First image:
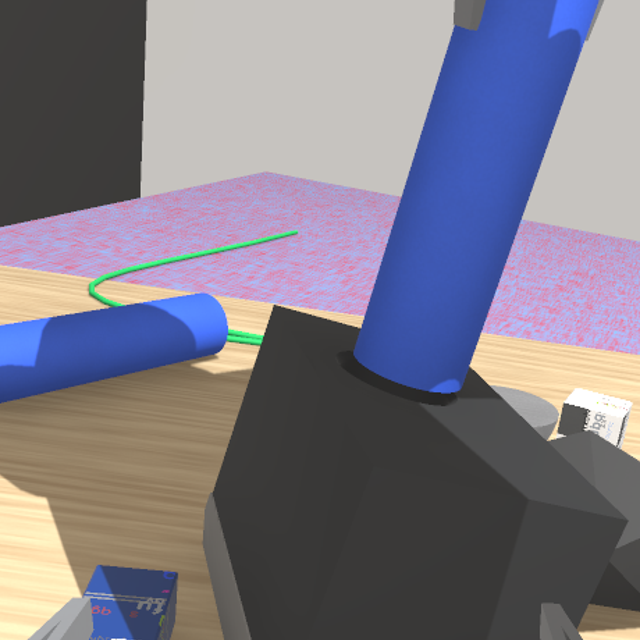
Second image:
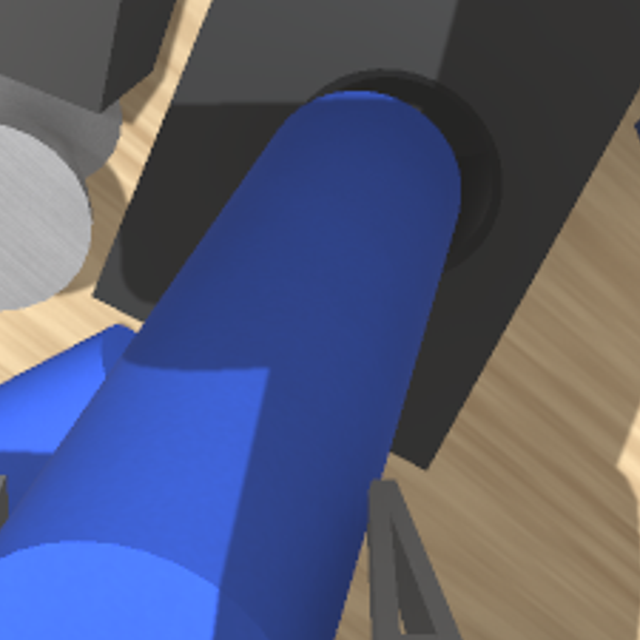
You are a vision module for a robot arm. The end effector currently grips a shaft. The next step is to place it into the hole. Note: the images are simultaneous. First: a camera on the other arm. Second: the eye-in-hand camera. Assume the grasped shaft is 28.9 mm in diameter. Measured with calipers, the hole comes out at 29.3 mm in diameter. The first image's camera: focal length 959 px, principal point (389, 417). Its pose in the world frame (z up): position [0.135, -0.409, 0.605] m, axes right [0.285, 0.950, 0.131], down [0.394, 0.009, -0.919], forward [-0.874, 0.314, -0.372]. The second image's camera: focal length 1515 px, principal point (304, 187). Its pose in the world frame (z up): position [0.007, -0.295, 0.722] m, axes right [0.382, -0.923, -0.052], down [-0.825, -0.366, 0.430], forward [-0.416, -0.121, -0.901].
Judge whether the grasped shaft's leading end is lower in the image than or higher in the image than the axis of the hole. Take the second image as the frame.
lower
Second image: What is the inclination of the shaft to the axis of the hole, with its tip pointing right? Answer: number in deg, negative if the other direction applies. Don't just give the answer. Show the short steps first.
Tip at (360, 187)
50 mm back along its center line: (288, 339)
If it were straight, that would be at (263, 337)
The difference has a component of 24.9 px right
At about 8.58 px/mm, that's 24.9 / 8.58 = 2.9 mm
Its rear end leans asin(2.9 / 50) = 3° that way, so its tip points left
So: -3
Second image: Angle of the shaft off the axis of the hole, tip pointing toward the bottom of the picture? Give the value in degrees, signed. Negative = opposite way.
0
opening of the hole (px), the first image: (396, 377)
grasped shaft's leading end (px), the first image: (408, 368)
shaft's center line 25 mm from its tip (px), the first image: (439, 275)
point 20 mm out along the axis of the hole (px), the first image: (424, 303)
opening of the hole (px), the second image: (389, 178)
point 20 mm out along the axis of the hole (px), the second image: (358, 228)
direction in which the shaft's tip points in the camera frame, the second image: [0.20, -0.34, 0.92]
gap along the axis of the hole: 2.4 mm
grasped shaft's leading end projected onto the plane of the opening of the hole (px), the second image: (364, 181)
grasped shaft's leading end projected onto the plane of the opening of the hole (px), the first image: (404, 376)
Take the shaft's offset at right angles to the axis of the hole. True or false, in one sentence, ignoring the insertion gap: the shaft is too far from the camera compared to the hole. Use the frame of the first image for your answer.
True, it is too far from the camera.
